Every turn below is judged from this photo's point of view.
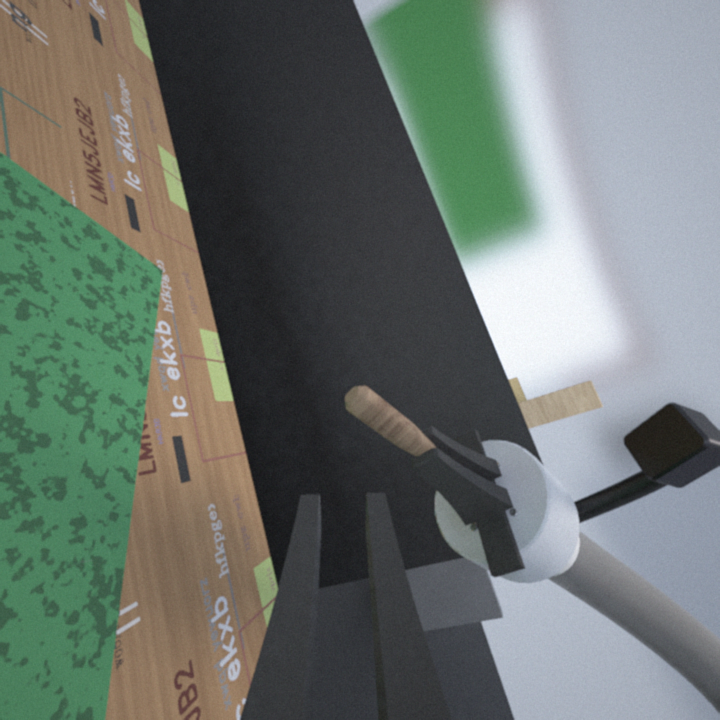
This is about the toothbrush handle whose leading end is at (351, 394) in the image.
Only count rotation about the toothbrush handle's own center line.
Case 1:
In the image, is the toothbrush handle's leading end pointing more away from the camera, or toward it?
Toward
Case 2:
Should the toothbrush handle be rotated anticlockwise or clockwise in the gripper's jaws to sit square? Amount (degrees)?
Clockwise, 19 degrees
